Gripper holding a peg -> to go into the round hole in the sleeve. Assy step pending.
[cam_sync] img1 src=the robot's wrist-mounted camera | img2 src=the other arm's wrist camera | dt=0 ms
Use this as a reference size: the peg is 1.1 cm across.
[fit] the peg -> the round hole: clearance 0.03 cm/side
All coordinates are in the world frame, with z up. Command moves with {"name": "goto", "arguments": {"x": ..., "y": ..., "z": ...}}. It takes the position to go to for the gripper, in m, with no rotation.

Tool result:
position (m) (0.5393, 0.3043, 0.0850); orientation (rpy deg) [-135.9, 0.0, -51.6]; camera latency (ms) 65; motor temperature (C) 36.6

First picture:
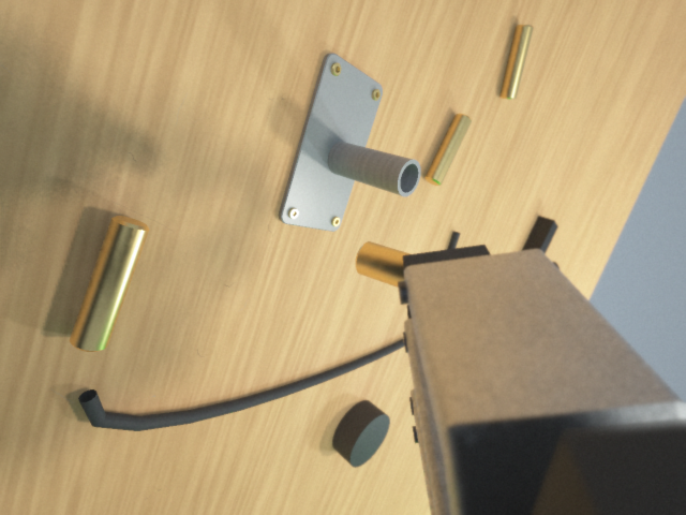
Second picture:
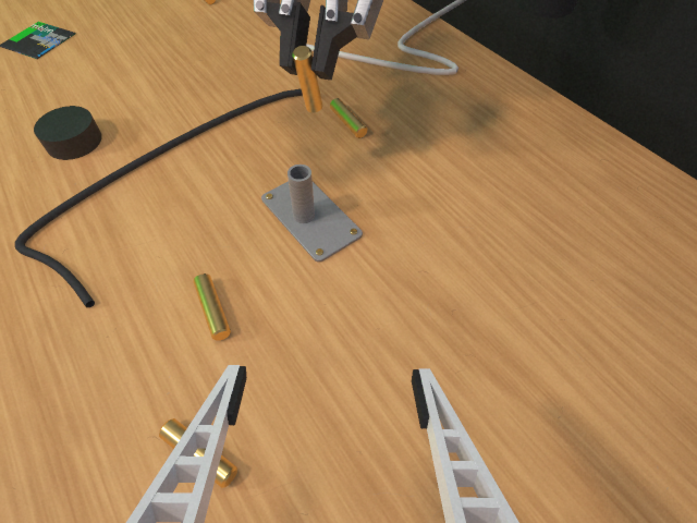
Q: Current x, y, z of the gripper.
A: (0.5393, 0.3043, 0.0850)

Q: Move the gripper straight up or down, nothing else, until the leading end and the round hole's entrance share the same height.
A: {"name": "goto", "arguments": {"x": 0.5393, "y": 0.3043, "z": 0.0699}}
